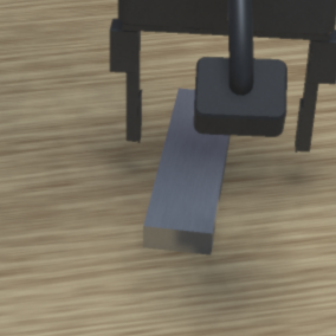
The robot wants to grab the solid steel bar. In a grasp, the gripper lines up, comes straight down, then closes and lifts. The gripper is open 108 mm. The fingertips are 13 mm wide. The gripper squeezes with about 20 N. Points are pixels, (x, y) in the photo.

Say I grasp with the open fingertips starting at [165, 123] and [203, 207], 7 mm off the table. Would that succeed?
No.
